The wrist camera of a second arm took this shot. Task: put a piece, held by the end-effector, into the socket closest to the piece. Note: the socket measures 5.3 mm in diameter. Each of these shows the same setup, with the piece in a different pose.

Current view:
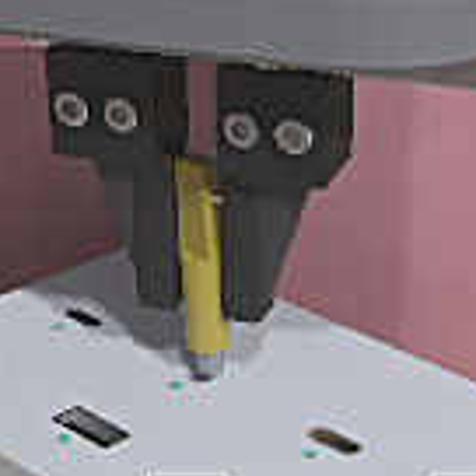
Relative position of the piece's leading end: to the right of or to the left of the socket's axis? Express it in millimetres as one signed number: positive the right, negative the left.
1.8

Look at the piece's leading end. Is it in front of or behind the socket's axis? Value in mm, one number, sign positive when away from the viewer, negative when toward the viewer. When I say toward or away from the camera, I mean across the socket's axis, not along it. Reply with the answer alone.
0.5

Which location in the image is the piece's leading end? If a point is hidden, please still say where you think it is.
(210, 369)

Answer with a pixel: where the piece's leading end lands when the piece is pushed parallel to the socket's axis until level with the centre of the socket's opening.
(210, 373)

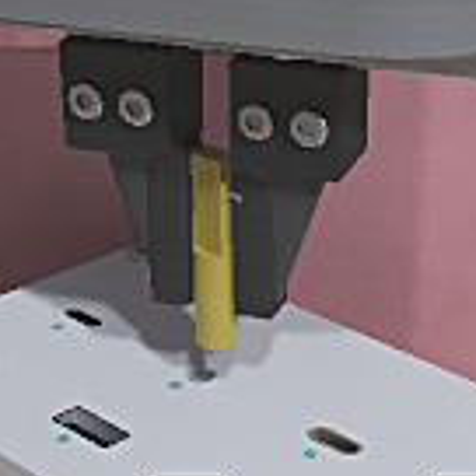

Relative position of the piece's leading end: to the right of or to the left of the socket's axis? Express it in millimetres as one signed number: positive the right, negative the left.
3.1

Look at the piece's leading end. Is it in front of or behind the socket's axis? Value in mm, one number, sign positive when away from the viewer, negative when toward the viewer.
-1.5

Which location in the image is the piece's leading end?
(218, 364)

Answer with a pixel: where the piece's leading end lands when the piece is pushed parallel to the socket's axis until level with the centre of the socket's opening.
(218, 379)

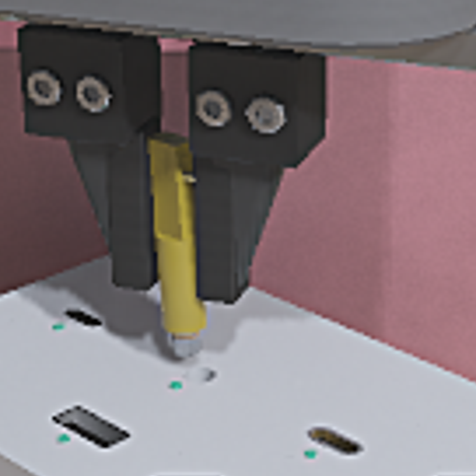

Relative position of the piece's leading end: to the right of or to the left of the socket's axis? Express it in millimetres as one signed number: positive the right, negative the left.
-2.0

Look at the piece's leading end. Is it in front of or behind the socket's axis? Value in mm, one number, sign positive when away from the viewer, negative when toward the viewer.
2.8

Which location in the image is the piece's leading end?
(187, 350)

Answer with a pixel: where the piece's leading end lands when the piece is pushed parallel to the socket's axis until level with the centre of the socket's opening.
(187, 367)

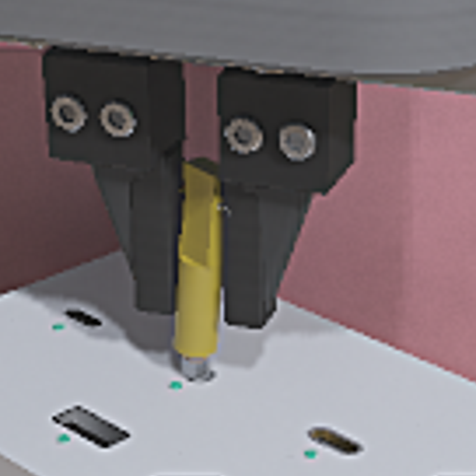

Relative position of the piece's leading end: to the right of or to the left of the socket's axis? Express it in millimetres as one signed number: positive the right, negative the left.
-1.0

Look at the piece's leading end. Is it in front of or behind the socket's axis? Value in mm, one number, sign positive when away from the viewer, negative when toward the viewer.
0.7

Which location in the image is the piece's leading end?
(193, 371)

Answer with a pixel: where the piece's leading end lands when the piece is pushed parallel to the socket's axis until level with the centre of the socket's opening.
(193, 373)

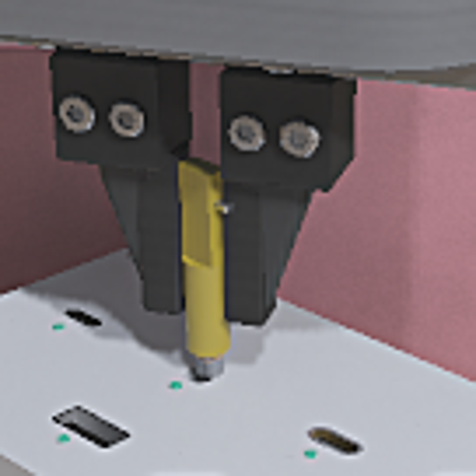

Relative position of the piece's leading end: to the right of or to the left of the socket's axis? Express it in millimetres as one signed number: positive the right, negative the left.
1.7

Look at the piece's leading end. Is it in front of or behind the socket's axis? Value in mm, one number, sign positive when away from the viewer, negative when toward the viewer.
1.0

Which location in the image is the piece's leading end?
(210, 370)

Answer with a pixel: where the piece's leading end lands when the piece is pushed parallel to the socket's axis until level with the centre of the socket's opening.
(210, 372)

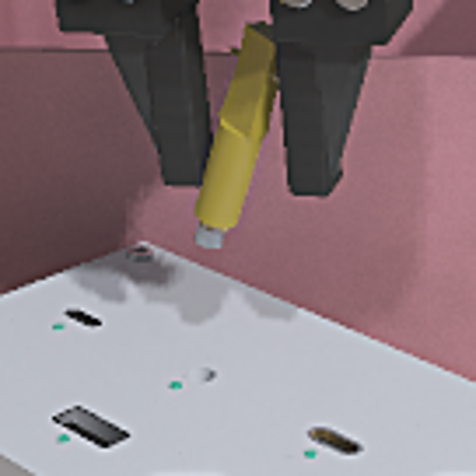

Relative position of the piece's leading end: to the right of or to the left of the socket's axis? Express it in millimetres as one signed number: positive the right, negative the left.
1.9

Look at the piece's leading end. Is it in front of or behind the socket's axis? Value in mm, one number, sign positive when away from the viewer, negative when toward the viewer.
4.3

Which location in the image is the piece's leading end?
(208, 241)

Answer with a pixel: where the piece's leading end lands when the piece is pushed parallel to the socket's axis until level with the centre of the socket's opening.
(211, 362)

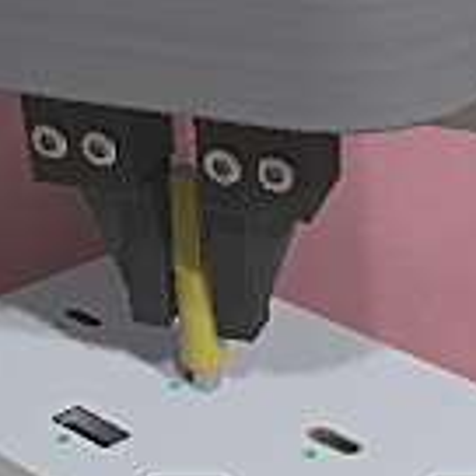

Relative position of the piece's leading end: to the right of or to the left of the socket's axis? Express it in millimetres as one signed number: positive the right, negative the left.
1.1

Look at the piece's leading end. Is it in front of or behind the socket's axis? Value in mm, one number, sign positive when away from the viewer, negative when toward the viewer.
-3.8

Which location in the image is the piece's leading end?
(207, 384)

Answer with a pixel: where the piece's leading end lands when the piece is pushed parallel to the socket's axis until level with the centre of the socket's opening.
(207, 386)

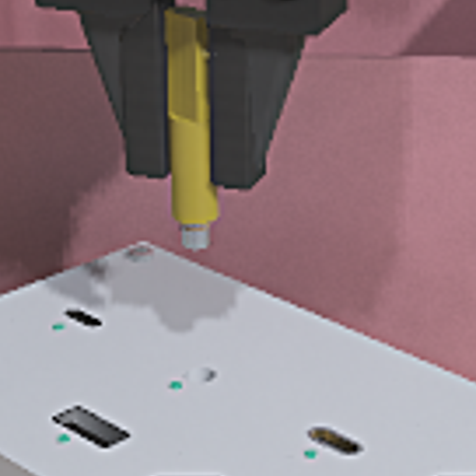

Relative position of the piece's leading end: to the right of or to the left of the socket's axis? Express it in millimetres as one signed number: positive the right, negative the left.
0.0

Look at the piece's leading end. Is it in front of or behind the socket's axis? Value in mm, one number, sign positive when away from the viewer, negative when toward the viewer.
0.0

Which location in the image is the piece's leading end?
(196, 243)

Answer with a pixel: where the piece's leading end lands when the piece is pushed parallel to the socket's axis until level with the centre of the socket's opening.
(200, 375)
